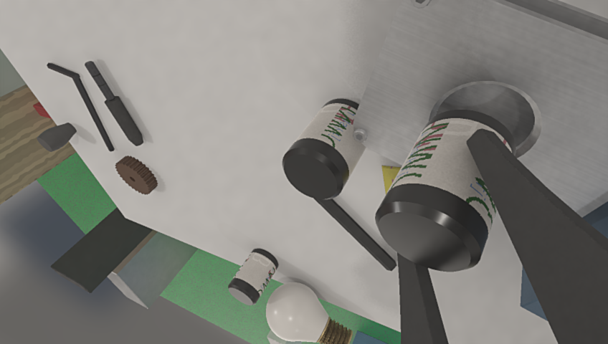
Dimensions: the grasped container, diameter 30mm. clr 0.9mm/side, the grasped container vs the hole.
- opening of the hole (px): [480, 126]
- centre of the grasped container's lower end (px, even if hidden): [467, 141]
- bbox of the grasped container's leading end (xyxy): [429, 110, 510, 168]
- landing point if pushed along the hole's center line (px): [470, 127]
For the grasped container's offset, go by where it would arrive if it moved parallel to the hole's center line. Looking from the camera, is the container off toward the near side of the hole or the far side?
Far side
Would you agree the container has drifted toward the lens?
No
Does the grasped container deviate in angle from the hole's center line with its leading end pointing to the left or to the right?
right
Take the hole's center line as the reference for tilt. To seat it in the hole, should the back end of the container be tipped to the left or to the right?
right
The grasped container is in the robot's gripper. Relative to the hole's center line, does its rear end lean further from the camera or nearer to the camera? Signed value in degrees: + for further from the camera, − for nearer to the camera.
6.3
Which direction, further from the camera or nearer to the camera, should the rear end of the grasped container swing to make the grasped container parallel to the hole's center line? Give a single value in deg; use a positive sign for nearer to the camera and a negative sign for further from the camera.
6.3
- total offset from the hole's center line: 3 mm
